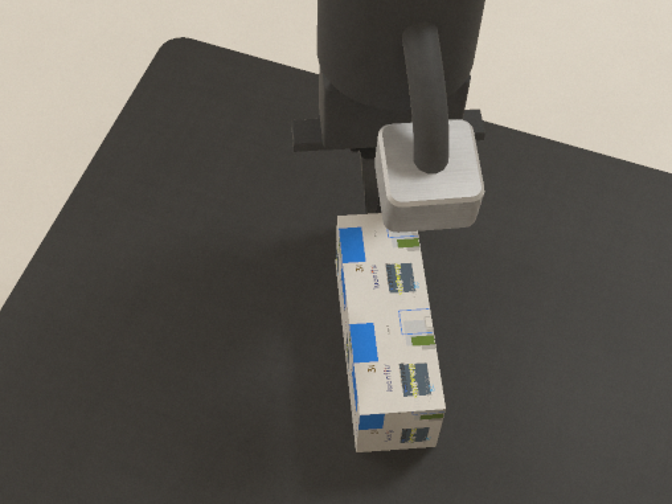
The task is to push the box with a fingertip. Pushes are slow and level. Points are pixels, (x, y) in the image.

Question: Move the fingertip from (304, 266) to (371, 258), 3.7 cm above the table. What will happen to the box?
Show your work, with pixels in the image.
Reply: In the image, it goes mostly right.
The center of mass is at (385, 329). Projected to the push's height, it's at (387, 313).
The push's line passes above the center of mass.
Pushing right, above the center of mass, turns it clockwise.
Answer: It slides, and turns clockwise by about 20° (seen from above).
